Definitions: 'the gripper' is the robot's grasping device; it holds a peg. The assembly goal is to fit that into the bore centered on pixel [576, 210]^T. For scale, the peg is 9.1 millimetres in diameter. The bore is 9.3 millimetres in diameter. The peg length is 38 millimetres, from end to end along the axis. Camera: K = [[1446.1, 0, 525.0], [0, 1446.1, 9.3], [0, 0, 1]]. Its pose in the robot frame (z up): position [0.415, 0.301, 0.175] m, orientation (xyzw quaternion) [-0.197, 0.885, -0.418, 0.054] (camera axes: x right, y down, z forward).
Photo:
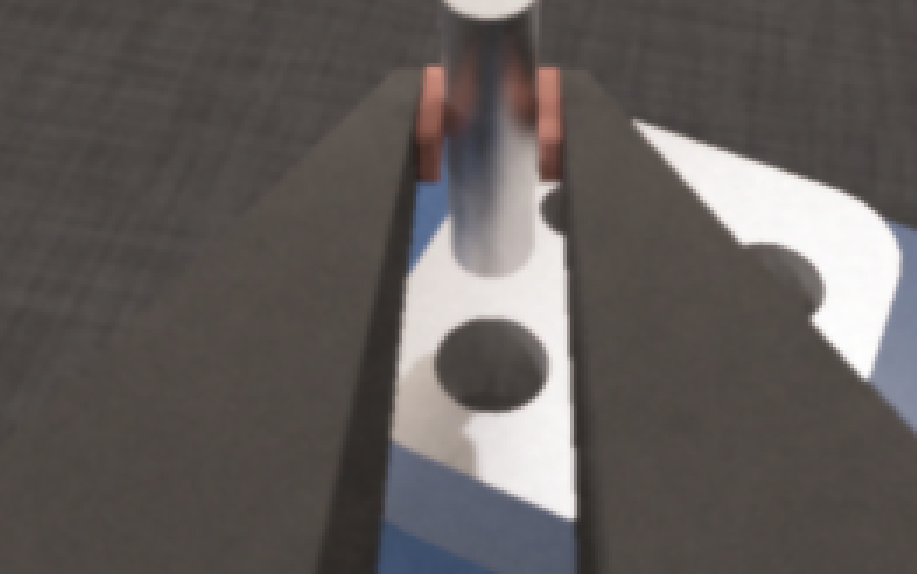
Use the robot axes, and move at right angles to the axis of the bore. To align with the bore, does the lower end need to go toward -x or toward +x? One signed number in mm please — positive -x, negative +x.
3
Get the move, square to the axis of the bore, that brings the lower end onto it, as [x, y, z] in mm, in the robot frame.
[-2.8, -20.7, 0.0]
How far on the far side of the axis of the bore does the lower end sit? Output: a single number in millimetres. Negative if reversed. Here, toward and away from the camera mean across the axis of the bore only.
-19
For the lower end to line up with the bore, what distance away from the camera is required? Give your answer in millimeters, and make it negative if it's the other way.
19
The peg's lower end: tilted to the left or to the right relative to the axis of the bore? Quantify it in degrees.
Right, 3°
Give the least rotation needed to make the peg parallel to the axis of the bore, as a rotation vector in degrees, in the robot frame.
[5, -2, 0]
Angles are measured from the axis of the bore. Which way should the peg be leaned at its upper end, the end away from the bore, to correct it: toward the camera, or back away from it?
Back away from it
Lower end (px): (492, 243)
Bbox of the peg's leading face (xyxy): [450, 209, 535, 278]
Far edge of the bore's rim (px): (579, 183)
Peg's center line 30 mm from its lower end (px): (490, 47)
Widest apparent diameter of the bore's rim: 75 px
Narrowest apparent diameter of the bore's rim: 56 px
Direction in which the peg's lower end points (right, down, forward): [-0.01, 0.72, 0.70]
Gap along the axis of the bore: 14 mm
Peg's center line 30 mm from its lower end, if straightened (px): (510, 33)
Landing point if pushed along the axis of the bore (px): (486, 324)
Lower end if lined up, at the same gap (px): (587, 130)
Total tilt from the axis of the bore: 5°
